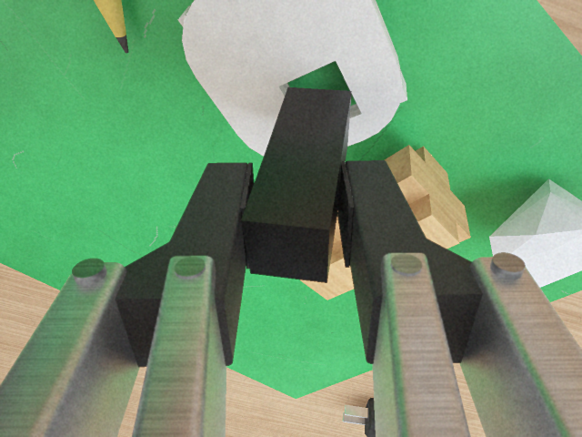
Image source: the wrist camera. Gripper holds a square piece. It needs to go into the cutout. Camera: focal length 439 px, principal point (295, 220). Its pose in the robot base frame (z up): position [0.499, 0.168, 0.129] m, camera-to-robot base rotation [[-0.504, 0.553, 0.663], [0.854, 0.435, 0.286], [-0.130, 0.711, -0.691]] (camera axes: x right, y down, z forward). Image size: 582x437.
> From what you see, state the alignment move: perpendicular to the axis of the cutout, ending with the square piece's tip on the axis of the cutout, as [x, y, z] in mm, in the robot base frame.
[0.1, -0.3, 0.0]
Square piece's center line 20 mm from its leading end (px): (308, 163)
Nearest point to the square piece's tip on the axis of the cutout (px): (317, 116)
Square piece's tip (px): (319, 116)
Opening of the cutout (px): (320, 100)
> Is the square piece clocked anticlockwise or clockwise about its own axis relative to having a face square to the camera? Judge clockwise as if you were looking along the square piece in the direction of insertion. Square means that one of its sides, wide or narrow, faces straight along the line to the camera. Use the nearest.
Anticlockwise
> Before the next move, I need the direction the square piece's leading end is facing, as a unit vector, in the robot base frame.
[-0.04, 0.02, -1.00]
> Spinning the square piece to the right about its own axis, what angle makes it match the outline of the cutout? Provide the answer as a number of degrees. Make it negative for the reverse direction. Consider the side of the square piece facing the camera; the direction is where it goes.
-28
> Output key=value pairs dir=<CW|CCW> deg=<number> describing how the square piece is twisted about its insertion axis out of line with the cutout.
dir=CW deg=28
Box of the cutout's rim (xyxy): [278, 60, 361, 134]
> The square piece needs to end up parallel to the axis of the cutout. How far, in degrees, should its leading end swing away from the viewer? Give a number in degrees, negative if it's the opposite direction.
1
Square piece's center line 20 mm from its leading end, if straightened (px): (311, 162)
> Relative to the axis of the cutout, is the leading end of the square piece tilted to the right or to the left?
Right
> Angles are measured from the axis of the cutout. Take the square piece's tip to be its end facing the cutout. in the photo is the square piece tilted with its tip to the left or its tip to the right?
right
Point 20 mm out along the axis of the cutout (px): (313, 141)
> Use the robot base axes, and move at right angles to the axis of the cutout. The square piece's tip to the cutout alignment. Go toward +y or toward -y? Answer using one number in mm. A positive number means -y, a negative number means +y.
0.3
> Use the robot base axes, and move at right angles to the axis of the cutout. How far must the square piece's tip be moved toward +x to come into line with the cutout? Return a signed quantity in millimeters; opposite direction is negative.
0.1
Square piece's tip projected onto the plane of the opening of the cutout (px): (321, 100)
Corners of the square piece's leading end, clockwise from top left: (287, 87), (351, 91), (347, 143), (290, 139)
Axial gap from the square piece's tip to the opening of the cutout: 8.4 mm
